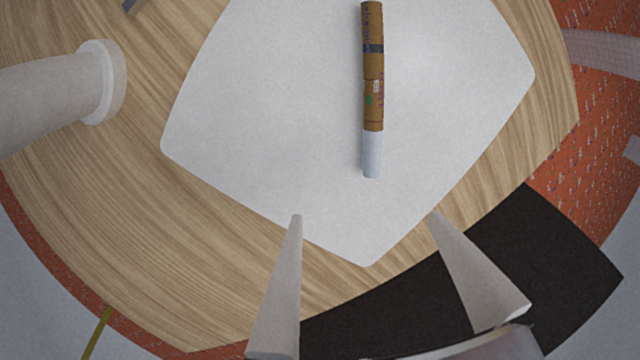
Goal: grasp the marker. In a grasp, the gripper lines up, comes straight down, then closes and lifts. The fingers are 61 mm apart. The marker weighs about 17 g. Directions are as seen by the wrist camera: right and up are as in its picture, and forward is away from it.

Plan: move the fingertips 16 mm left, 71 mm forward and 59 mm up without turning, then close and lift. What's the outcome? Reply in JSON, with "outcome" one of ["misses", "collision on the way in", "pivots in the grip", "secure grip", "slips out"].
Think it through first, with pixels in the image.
Open fingertips: (289, 127) and (367, 128)
Their height above the table: 9 mm
Way in: a finger hits the marker at (373, 131).
Answer: {"outcome": "collision on the way in"}
